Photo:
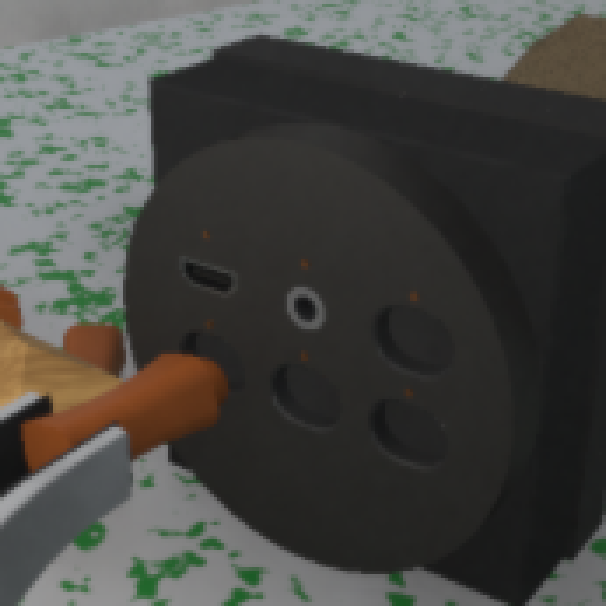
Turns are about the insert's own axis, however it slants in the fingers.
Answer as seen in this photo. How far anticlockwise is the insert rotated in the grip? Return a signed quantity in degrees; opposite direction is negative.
+15
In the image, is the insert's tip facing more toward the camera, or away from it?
away
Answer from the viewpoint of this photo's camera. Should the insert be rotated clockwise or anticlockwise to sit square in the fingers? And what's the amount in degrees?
clockwise, 15 degrees
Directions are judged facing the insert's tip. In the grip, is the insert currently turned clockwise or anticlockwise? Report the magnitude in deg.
clockwise, 15 degrees
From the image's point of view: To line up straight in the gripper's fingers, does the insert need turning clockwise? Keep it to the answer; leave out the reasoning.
yes
